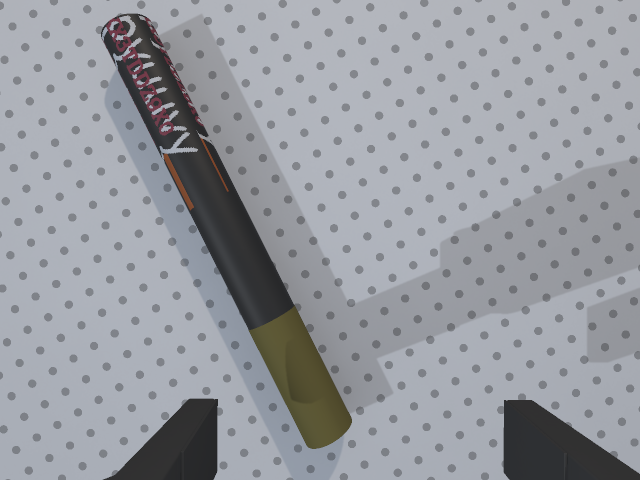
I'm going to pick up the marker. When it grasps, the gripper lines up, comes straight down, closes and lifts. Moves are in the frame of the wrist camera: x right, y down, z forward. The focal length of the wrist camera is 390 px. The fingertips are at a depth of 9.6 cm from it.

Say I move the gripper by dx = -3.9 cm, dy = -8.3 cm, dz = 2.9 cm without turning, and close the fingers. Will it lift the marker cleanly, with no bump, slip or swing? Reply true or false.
true
